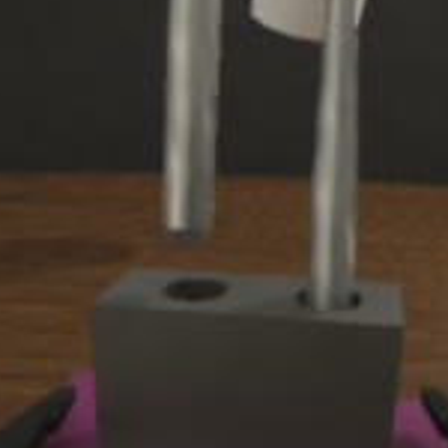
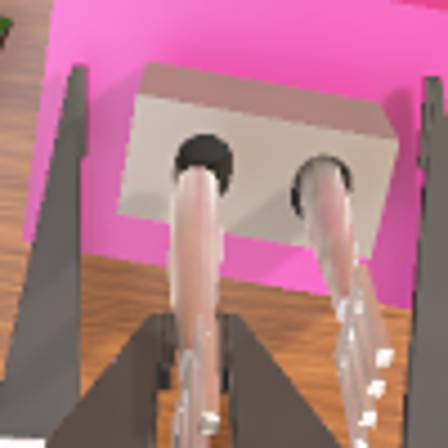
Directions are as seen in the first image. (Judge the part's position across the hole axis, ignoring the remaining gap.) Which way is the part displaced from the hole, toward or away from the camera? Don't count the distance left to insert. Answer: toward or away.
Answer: toward
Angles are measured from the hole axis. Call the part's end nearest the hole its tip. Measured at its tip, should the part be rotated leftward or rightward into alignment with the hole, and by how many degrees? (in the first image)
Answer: Rightward, 2°
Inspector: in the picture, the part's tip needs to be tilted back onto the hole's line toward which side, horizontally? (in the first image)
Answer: Right
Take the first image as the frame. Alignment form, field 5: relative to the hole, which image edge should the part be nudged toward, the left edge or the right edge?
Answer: Right edge
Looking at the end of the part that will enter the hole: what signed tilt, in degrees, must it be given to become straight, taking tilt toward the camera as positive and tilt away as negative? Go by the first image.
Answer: -3°
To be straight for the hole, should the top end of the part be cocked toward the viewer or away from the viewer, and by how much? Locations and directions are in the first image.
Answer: Toward the viewer, 3°
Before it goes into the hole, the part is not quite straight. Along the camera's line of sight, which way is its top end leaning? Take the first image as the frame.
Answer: Away from the camera
